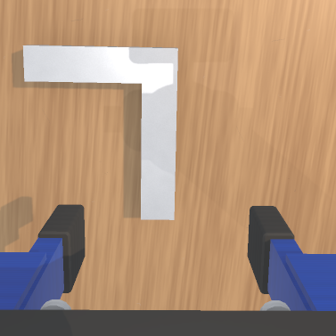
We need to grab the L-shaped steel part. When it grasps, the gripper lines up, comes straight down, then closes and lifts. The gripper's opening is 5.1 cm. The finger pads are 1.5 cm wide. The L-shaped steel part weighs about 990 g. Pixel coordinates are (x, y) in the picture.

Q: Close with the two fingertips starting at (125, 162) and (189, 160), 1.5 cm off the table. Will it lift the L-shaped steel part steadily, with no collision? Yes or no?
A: No
